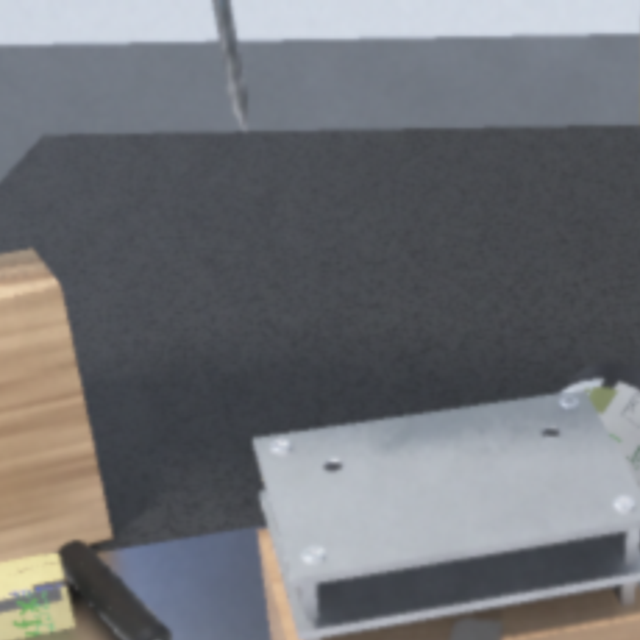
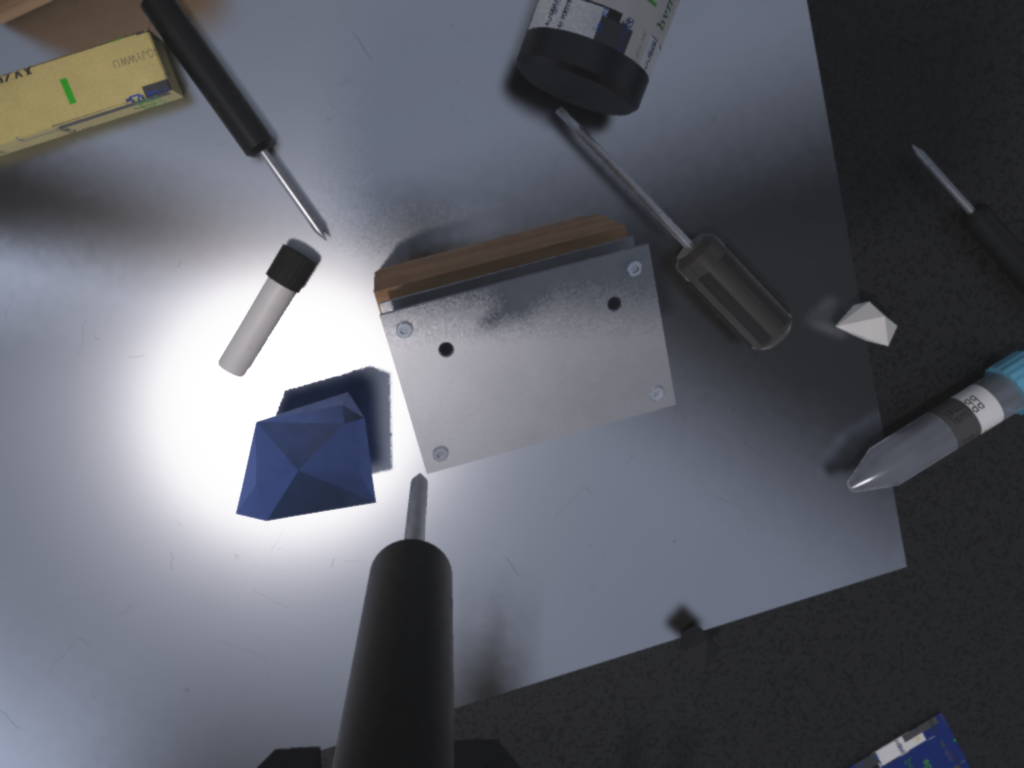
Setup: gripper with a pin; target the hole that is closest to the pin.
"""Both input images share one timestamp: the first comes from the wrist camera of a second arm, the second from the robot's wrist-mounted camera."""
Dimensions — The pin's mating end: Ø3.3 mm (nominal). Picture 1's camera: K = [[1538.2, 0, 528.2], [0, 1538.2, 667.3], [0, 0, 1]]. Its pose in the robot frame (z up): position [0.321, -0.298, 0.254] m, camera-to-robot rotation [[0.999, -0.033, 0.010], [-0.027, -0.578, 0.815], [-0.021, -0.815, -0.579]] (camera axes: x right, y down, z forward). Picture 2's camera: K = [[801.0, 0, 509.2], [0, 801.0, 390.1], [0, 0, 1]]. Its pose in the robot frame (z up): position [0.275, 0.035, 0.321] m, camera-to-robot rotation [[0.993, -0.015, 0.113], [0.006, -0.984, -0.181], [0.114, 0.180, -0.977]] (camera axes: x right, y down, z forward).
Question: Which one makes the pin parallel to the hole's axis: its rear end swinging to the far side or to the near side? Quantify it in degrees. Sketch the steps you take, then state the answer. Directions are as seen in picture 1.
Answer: If it were straight, the pin would be seen about 66° from end-on
It's seen about 70° from end-on
Its rear end leans 70 - 66 = 4° to the far side, so its tip points to the near side
Answer: Near side, 4°

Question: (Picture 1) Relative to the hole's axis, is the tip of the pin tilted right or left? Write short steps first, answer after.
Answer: Tip at x=244, y=131
20 mm back along its center line: x=224, y=19
If it were straight, that would be at x=232, y=21
The difference has a component of 7.8 px left
At about 5.78 px/mm, that's 7.8 / 5.78 = 1.3 mm
Its rear end leans asin(1.3 / 20) = 4° that way, so its tip points right
Answer: Right

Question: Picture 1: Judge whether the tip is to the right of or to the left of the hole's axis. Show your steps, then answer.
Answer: Tip at x=244, y=131, hole at x=332, y=465
Gap along the axis ≈ 77.4 mm
Pushed straight in, it lands at x=282, y=472
Its miss has a component of 51.3 px left
Scale that way ≈ 4.59 px/mm
Offset = 51.3 / 4.59 = 11.2 mm
Answer: Left

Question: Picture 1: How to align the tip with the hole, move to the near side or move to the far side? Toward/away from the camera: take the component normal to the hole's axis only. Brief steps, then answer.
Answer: Picture 1: tip at x=244, y=131, hole at x=332, y=465
Picture 2: tip at x=420, y=474, hole at x=446, y=349
Let g be the gap along the axis, d the offset away from picture 1's camera, and s the offset to the right in picture 1
s ≈ -11.2 mm
In picture 1 it looks 61.8 mm out along the axis: 0.81 g + 0.59 d + 0.01 s = 61.8
In picture 2 it looks 21.7 mm out along the axis: 0.28 g - 0.95 d + 0.12 s = 21.7
Solving: g = 77.5 mm, d = -1.4 mm
Answer: Far side
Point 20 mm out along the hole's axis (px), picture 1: x=326, y=388
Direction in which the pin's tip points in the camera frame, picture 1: [0.06, 0.76, 0.65]
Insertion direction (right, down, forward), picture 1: [-0.02, 0.72, 0.69]
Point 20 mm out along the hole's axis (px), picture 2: x=452, y=370
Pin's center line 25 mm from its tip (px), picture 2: x=415, y=529
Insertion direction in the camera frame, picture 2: [-0.15, -0.32, 0.93]
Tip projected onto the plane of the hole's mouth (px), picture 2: x=407, y=359

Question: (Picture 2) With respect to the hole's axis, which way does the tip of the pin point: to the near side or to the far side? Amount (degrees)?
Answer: Far side, 4°

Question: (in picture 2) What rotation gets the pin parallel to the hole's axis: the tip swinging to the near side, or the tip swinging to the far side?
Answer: Near side

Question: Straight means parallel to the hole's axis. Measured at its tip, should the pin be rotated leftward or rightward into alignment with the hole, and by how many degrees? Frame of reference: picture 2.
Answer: Leftward, 4°

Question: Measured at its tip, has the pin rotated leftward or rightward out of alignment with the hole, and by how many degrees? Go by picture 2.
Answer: Rightward, 4°
